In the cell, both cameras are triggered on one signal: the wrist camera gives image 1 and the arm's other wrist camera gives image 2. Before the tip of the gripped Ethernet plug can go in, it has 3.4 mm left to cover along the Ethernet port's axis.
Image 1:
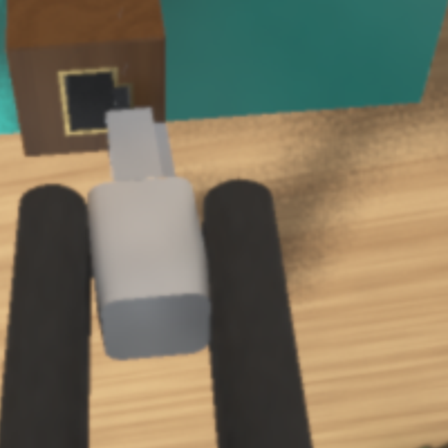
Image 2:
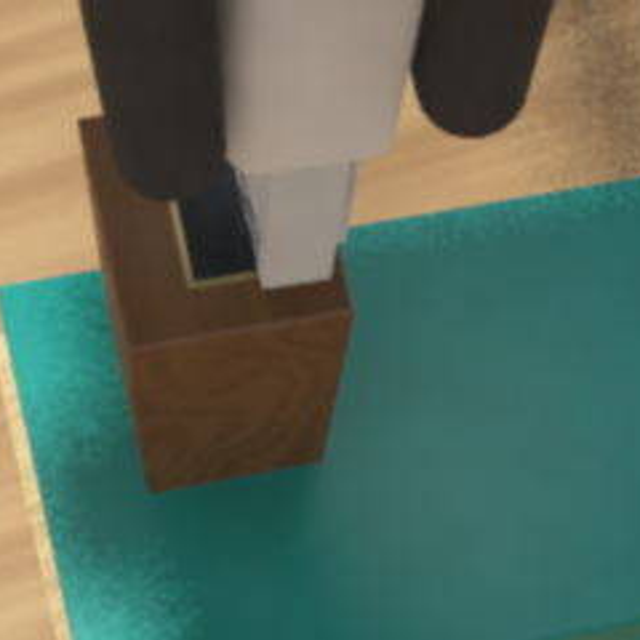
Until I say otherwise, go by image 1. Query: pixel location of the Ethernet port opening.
[90, 102]
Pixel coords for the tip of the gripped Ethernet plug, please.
[129, 136]
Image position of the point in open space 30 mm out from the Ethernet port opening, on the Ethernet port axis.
[101, 269]
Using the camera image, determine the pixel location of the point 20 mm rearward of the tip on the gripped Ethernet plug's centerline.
[143, 239]
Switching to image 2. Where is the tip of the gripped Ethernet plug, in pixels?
[283, 228]
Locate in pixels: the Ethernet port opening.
[216, 214]
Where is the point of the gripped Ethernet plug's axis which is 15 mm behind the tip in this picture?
[296, 91]
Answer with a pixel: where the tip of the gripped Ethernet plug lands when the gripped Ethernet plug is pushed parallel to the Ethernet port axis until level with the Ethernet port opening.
[281, 251]
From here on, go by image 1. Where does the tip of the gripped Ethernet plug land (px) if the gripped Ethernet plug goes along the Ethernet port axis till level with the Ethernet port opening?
[128, 120]
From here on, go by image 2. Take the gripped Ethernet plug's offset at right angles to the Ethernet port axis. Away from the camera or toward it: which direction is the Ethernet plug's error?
Toward the camera.
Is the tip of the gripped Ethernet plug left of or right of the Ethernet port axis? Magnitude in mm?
6.5 mm right
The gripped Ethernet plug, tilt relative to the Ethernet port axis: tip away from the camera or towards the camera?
towards
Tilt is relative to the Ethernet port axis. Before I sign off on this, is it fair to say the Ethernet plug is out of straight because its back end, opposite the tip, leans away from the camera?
Yes
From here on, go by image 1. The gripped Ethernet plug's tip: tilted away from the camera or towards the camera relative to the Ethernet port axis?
away
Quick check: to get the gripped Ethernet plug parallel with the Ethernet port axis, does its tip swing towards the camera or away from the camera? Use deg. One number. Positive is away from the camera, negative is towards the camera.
-3
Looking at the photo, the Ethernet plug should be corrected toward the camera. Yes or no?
Yes
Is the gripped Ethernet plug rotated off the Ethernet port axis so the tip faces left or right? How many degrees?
1 deg left
